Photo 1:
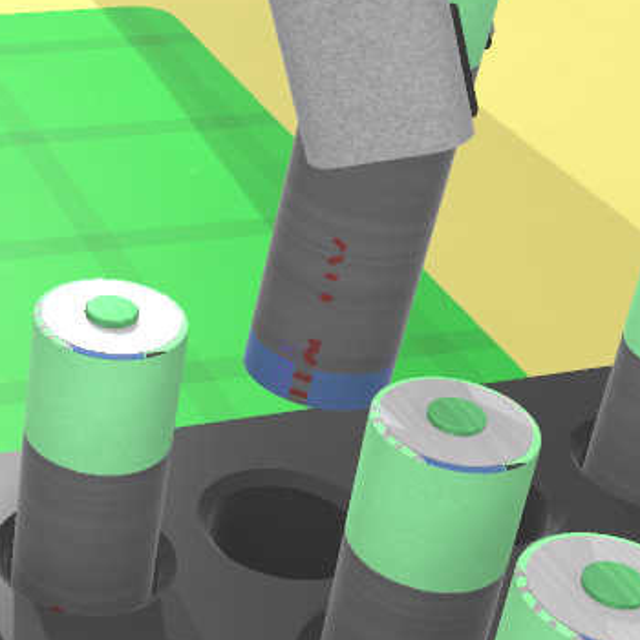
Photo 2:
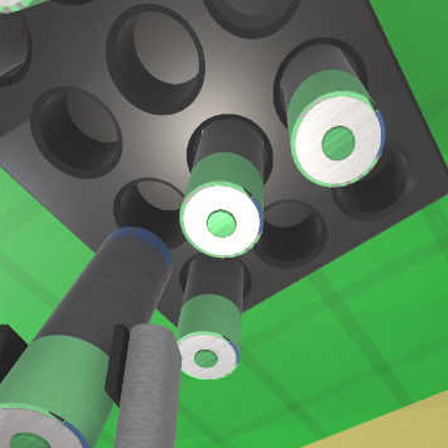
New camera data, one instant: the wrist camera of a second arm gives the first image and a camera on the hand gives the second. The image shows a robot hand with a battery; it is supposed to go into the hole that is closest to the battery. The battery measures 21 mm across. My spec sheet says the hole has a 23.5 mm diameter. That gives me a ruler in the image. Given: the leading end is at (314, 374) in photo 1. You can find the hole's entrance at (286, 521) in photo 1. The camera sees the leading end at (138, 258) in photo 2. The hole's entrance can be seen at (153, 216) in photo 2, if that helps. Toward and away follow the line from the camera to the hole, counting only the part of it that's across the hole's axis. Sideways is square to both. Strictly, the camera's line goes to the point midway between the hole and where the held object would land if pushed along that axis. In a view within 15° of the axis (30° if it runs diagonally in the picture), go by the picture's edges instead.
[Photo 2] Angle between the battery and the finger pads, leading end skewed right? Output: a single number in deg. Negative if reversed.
+4

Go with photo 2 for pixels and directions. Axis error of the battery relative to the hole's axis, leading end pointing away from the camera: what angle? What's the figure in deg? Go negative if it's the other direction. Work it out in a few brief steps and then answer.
If it were straight, the battery would be seen about 34° from end-on
It's seen about 34° from end-on
Its rear end leans 34 - 34 = 0°
So: 0

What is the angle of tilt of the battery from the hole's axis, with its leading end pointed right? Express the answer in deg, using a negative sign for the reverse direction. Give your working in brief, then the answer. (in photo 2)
Leading end at (138, 258)
50 mm back along its center line: (74, 371)
If it were straight, that would be at (93, 380)
The difference has a component of 21.2 px left
At about 4.83 px/mm, that's 21.2 / 4.83 = 4.4 mm
Its rear end leans asin(4.4 / 50) = 5° that way, so its leading end points right
So: +5
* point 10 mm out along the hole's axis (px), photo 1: (296, 469)
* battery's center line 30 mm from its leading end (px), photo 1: (363, 186)
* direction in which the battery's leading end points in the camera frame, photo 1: [-0.11, 0.87, 0.48]
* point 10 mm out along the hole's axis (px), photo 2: (148, 230)
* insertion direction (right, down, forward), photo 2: [0.00, -0.66, 0.76]
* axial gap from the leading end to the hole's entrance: 27.1 mm
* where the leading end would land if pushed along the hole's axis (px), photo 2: (153, 216)
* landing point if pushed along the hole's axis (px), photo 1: (286, 521)

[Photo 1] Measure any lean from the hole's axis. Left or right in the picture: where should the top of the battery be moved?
Left
